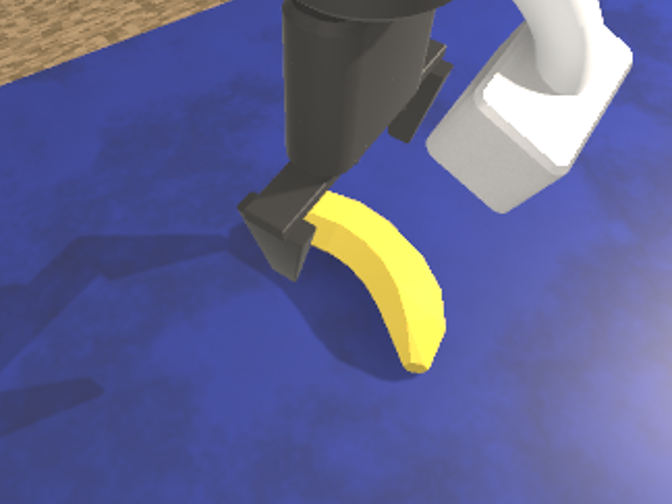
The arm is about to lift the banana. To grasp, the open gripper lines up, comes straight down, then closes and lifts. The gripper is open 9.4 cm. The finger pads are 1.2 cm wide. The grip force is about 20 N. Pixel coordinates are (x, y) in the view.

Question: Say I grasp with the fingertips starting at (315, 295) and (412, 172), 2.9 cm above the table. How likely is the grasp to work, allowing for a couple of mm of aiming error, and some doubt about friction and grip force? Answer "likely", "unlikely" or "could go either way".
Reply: unlikely
